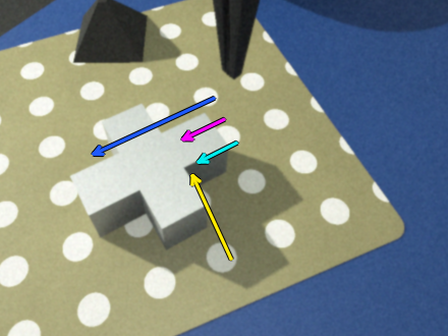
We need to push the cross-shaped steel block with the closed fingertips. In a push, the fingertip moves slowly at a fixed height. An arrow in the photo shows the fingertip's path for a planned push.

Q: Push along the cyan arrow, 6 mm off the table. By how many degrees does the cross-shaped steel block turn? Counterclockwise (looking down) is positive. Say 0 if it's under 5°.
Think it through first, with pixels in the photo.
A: The push goes from [236, 142] to [198, 161].
In the photo, it goes mostly left.
The center of mass is at [153, 173]. Projected to the push's height, it's at [155, 182].
The push's line passes through the center of mass.
Pushing left, through the center of mass, slides it with almost no turn.
Answer: 0
